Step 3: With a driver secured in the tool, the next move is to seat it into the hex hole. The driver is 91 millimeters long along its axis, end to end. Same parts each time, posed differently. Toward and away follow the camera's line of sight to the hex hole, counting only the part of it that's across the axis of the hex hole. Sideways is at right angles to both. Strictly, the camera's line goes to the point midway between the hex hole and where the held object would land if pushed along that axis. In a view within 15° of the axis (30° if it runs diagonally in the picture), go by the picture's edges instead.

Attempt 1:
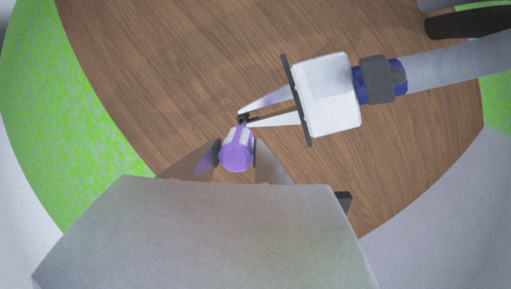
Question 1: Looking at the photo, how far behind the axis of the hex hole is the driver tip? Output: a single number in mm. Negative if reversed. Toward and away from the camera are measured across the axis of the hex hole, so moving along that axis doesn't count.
0.3
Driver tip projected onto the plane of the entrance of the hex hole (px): [244, 122]
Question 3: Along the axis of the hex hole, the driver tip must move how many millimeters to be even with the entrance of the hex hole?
Can't tell exactly from this far: about 0 to 20 mm. A closer look would settle it.

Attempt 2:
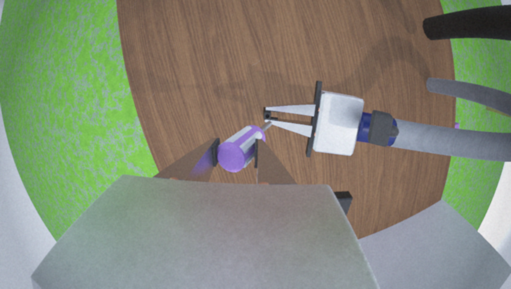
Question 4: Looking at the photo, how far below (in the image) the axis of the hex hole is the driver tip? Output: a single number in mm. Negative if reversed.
-3.1
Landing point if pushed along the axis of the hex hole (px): [267, 113]
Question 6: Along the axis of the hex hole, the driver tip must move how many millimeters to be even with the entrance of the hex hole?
Can't tell exactly when looking along the axis: about 42 to 68 mm. A look from the side would help.

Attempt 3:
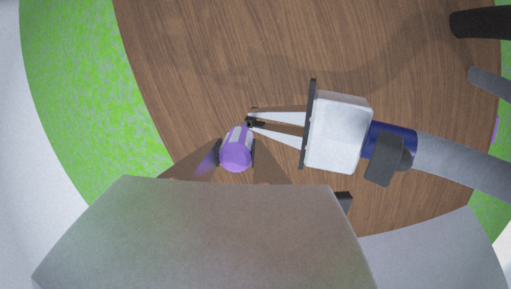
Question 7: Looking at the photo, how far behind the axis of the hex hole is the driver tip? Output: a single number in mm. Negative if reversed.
-1.1
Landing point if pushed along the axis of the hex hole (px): [245, 121]
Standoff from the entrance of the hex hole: 3.2 mm

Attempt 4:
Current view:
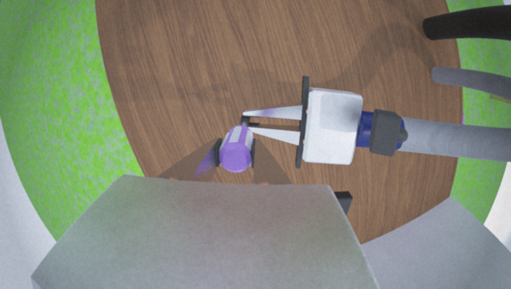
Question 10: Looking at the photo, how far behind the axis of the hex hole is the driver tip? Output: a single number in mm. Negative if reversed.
0.0
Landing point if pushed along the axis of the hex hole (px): [244, 122]
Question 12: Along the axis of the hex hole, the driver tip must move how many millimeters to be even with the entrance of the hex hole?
Can't tell exactly from this far: about 0 to 18 mm. A closer look would settle it.

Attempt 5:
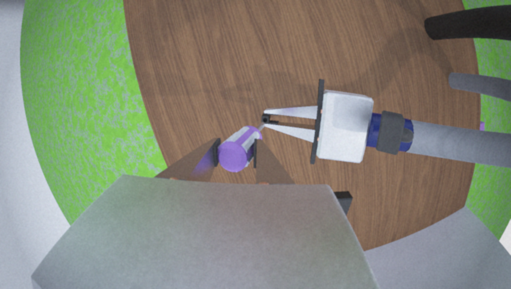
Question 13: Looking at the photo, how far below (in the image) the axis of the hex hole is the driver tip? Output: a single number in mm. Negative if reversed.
-1.4
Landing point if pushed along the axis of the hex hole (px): [264, 118]
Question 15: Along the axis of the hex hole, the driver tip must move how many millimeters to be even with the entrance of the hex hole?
Can't tell exactly when looking along the axis: about 22 to 45 mm. A look from the side would help.

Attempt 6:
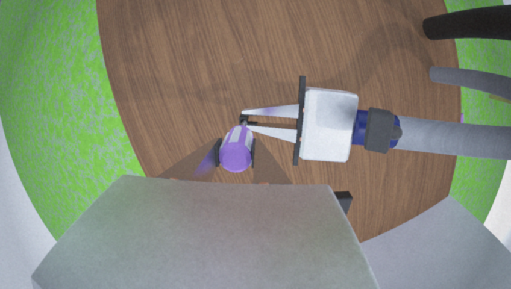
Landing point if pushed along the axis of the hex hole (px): [245, 121]
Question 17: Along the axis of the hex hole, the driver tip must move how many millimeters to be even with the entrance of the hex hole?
Can't tell exactly from this far: about 3 to 25 mm. A closer look would settle it.

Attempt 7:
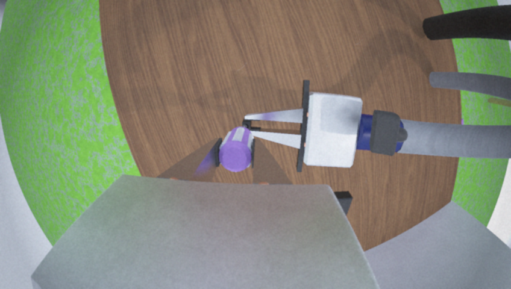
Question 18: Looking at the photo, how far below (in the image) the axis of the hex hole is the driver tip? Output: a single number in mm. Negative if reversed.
0.1
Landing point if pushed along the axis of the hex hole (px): [244, 126]
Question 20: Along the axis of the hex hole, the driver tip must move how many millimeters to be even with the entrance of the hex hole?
Can't tell exactly when looking along the axis: about 0 to 19 mm. A look from the side would help.

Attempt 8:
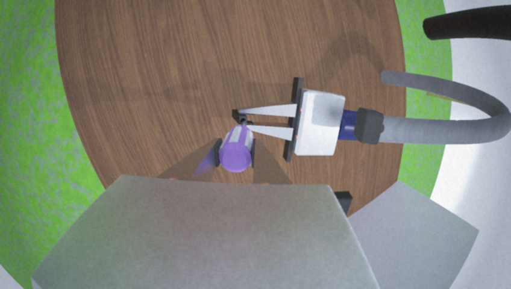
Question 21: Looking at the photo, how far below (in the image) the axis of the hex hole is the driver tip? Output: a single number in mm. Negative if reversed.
2.7
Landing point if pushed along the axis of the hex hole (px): [244, 122]
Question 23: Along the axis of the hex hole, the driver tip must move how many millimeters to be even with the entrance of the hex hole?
Can't tell exactly from this far: about 0 to 18 mm. A closer look would settle it.
